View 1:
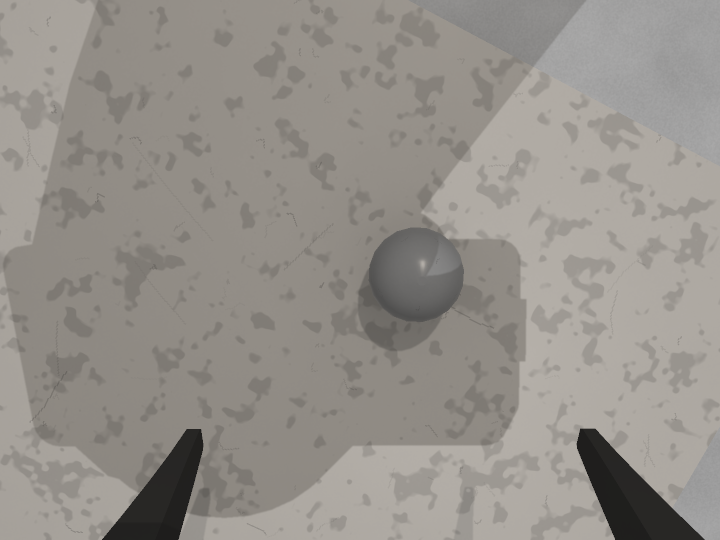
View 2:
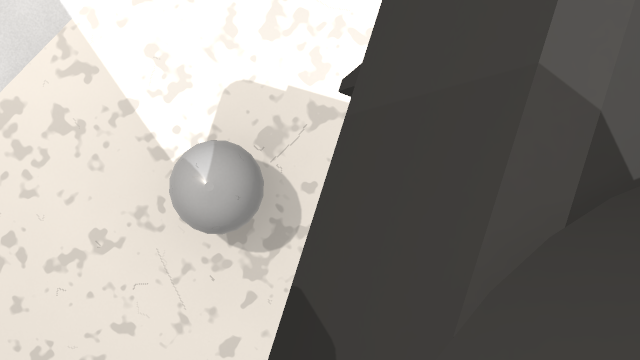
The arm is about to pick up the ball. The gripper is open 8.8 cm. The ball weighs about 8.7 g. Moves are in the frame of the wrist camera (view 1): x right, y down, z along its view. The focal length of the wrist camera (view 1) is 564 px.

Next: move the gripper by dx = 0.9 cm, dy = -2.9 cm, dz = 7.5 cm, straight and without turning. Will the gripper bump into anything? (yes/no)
yes
